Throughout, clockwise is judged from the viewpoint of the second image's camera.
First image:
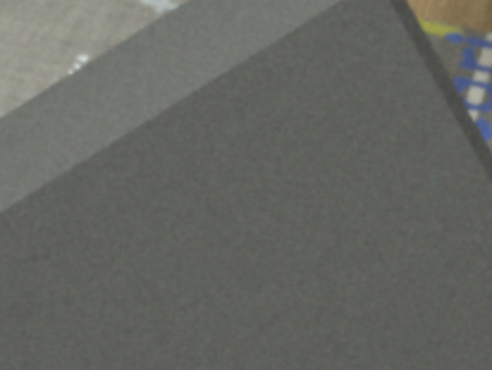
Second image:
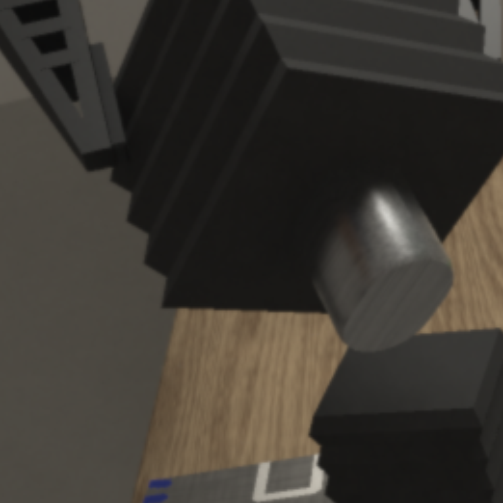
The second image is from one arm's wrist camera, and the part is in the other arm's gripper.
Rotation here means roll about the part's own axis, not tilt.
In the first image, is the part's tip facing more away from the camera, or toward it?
away
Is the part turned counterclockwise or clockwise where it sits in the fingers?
clockwise
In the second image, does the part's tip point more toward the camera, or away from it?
toward
